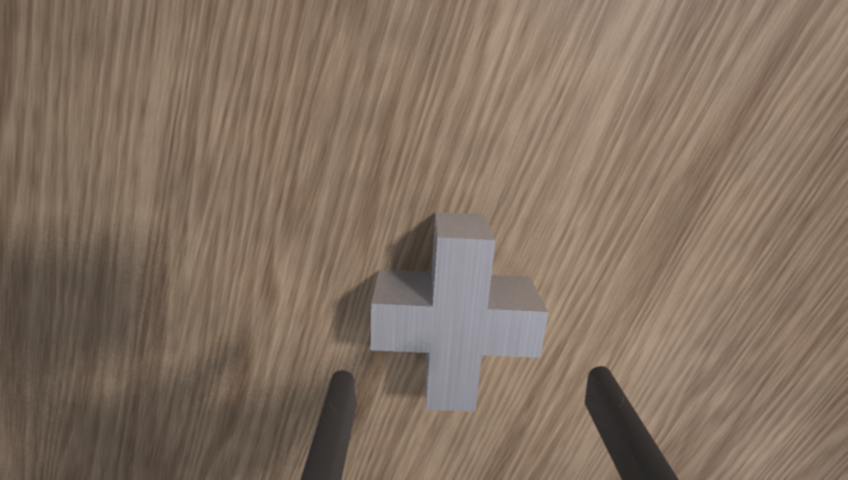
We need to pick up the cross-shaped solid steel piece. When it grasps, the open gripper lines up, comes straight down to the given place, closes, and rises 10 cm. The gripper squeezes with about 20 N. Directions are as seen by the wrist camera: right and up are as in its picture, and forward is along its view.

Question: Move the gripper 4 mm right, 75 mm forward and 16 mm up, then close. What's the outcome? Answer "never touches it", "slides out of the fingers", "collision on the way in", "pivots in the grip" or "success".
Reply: collision on the way in

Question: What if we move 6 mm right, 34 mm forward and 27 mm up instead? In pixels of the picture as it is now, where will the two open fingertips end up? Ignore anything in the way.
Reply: (391, 271) and (564, 268)
